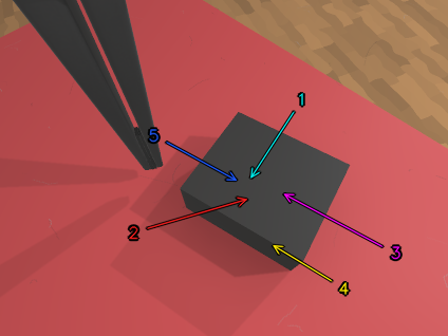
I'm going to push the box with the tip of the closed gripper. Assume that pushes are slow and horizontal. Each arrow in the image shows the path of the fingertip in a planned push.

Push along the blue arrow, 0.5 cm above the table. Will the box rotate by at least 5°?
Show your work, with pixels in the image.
The push goes from (166, 142) to (235, 180).
In the image, it goes mostly right.
The center of mass is at (263, 187). Projected to the push's height, it's at (261, 194).
The push's line passes through the center of mass.
Pushing right, through the center of mass, slides it with almost no turn.
Answer: No.
